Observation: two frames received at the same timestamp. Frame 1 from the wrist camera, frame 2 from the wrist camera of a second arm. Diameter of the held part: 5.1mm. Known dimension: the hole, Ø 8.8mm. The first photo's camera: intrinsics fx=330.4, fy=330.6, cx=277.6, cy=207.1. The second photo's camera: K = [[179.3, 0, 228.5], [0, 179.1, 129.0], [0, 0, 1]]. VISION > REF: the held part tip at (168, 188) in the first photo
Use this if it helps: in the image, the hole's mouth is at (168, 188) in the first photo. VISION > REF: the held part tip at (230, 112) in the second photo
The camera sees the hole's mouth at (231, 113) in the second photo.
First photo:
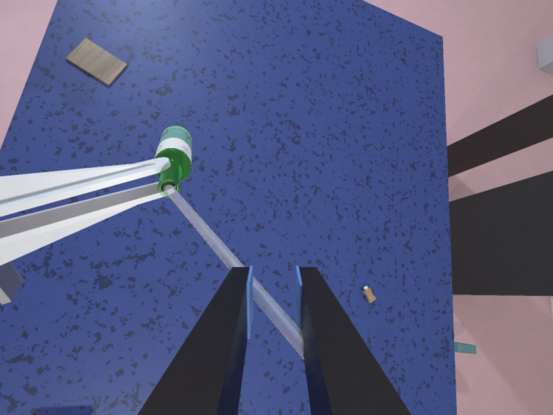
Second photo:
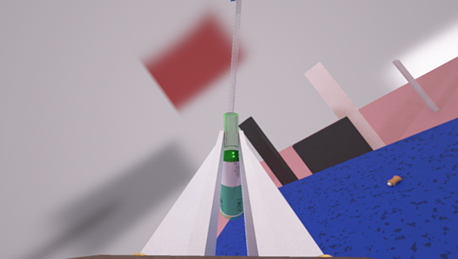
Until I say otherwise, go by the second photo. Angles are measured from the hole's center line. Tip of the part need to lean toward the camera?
No
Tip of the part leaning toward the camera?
Yes
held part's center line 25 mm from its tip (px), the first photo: (183, 206)
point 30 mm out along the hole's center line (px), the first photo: (165, 212)
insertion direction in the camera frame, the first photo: [-0.22, -0.46, 0.86]
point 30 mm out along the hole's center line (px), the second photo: (230, 76)
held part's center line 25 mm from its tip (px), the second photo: (232, 83)
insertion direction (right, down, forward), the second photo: [0.02, 0.95, 0.32]
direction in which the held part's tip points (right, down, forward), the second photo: [-0.07, 1.00, -0.03]
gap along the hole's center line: 1 mm
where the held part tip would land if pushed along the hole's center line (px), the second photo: (230, 113)
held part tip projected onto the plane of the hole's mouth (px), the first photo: (168, 188)
